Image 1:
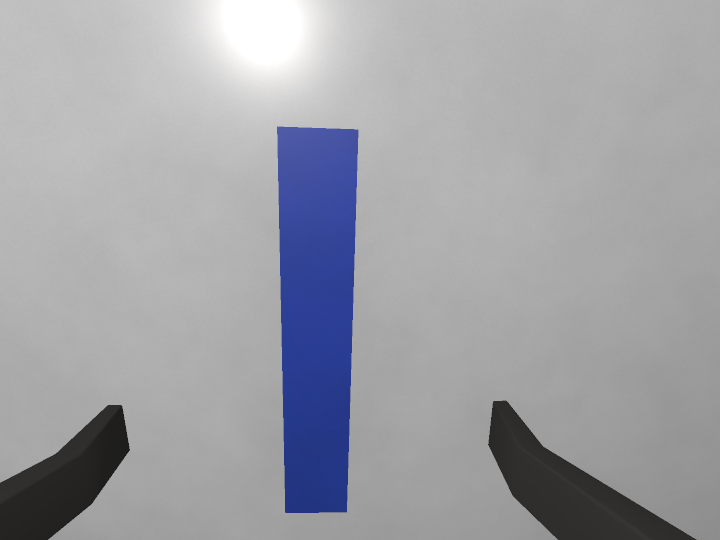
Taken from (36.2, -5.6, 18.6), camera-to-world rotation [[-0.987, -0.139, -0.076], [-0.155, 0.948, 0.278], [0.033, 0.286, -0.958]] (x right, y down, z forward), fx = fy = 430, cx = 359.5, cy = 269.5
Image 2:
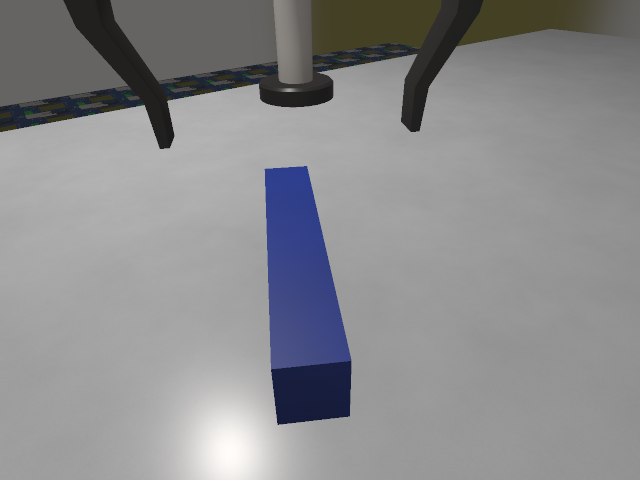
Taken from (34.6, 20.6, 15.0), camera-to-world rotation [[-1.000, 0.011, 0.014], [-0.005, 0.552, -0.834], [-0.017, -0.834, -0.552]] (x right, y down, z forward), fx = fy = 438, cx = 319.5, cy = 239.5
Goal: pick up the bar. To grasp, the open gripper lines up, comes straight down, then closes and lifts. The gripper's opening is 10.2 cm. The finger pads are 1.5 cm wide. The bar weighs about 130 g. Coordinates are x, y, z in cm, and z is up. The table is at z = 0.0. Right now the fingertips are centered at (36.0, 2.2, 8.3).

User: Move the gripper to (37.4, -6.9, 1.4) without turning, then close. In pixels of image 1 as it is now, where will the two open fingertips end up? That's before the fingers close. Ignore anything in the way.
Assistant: (178, 98) and (452, 102)

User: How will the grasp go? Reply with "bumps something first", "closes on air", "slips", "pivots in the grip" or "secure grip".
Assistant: closes on air
